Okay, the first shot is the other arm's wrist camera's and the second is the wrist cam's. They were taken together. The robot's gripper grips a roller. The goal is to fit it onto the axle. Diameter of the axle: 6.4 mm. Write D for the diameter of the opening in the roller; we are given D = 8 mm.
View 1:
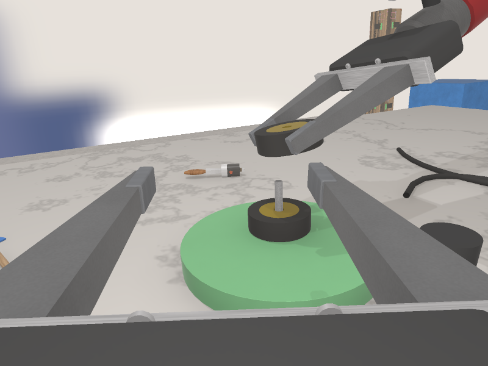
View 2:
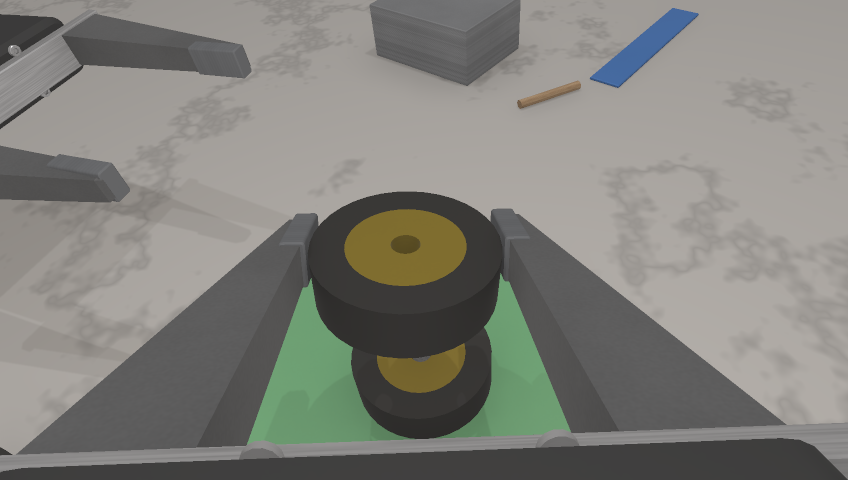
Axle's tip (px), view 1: x=278, y=180
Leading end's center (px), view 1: x=290, y=147
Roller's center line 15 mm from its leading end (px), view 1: x=287, y=128
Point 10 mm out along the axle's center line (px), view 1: x=278, y=168
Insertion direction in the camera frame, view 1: [0.05, 0.94, 0.33]
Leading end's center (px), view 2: x=406, y=289
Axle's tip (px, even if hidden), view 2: x=414, y=311
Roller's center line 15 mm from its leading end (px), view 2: x=405, y=248
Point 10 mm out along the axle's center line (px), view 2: x=411, y=292
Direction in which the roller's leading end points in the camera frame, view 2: [0.00, 0.79, 0.62]
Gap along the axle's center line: 25.6 mm
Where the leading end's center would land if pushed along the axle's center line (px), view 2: x=415, y=339
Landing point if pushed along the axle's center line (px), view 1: x=290, y=178
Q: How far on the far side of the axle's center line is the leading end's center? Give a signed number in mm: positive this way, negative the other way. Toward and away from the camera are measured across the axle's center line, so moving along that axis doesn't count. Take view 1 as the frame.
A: 5.6
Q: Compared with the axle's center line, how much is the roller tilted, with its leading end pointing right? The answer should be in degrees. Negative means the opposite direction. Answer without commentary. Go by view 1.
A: 8.8
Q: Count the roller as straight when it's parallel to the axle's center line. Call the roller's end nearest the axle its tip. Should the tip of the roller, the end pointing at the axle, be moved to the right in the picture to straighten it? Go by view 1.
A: No
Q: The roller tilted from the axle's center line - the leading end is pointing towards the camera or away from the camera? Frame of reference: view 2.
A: Towards
